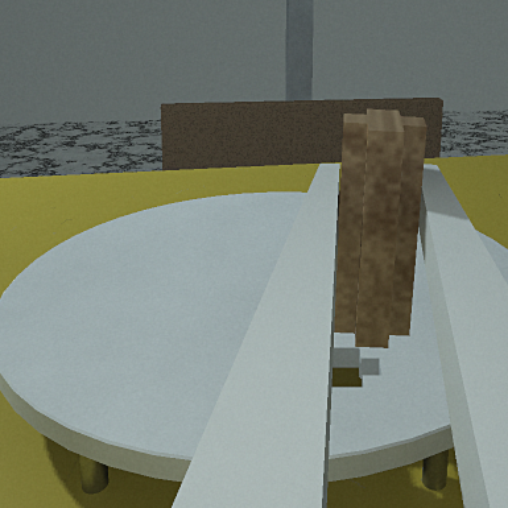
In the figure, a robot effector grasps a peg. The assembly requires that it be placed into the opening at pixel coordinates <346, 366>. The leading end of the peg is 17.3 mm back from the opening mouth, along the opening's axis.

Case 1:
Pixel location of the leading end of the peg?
(370, 325)

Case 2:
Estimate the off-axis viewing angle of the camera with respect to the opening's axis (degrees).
57°

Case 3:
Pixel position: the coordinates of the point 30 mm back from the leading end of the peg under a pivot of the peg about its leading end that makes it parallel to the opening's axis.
(376, 171)

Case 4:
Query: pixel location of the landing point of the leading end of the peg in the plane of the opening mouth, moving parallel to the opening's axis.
(367, 407)

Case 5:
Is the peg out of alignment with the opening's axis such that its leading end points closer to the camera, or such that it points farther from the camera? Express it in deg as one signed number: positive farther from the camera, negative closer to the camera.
2

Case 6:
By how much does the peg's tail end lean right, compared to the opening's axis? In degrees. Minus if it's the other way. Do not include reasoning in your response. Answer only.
1

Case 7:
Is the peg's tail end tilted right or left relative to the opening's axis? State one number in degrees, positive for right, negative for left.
1

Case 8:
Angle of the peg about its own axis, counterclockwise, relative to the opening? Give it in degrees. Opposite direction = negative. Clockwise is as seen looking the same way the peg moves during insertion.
-3

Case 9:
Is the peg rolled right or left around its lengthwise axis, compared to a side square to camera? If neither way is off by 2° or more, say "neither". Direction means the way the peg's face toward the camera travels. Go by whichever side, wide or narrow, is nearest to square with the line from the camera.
right

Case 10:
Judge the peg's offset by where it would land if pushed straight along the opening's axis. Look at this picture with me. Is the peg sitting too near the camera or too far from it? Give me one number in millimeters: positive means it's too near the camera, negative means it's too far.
+13.3 mm

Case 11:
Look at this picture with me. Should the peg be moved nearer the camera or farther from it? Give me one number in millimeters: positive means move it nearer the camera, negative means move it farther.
-13.3 mm

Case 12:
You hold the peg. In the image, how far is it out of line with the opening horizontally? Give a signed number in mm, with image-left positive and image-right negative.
-4.5 mm
